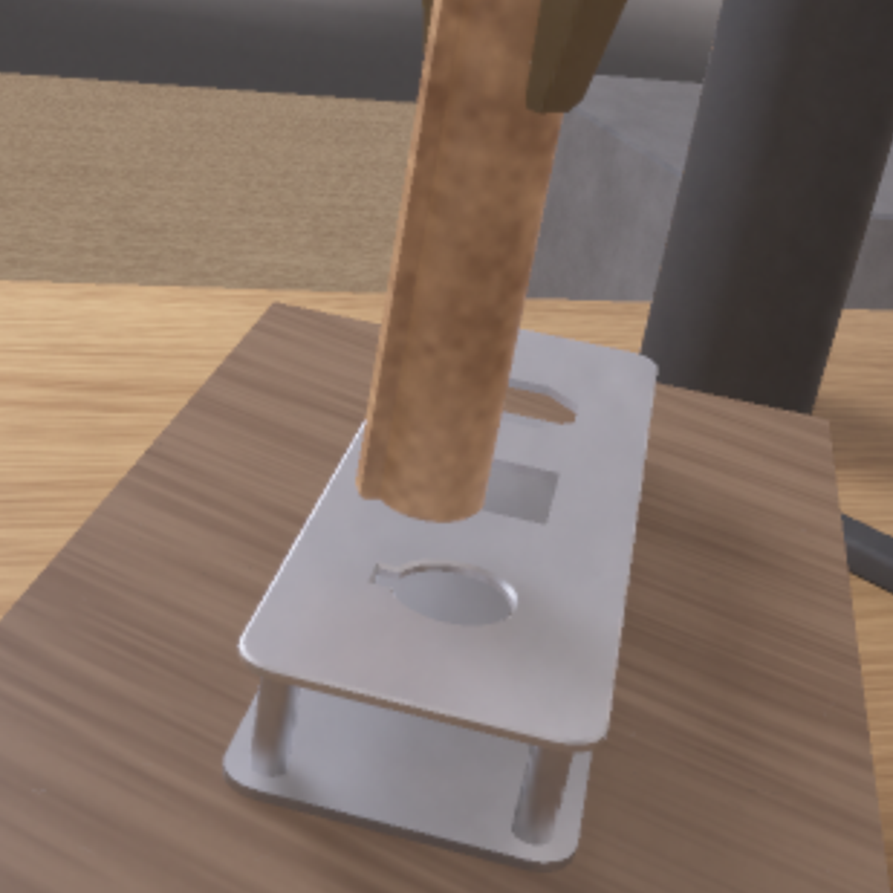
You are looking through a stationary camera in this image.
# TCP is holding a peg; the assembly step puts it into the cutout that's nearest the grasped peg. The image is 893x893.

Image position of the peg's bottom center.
(427, 499)

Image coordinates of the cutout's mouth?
(453, 591)

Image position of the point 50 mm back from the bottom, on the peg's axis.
(498, 123)

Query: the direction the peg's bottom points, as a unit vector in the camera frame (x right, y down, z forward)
[-0.14, 0.88, 0.45]

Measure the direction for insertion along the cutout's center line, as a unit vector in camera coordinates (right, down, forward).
[-0.14, 0.88, 0.45]

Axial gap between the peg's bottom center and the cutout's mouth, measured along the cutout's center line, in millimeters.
7.0 mm

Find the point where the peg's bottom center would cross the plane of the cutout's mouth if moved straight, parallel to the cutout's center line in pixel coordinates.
(419, 545)

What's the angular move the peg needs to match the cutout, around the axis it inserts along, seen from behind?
21 degrees clockwise

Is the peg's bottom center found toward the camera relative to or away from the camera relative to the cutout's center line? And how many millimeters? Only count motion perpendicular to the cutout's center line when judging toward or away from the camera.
Away, 10.7 mm

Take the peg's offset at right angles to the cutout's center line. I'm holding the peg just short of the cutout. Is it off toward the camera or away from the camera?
It's off away from the camera.

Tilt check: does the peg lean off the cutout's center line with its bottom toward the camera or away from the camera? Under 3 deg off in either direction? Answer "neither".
neither

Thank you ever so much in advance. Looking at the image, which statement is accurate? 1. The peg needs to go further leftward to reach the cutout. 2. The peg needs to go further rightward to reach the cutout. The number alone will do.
2

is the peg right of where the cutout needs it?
no
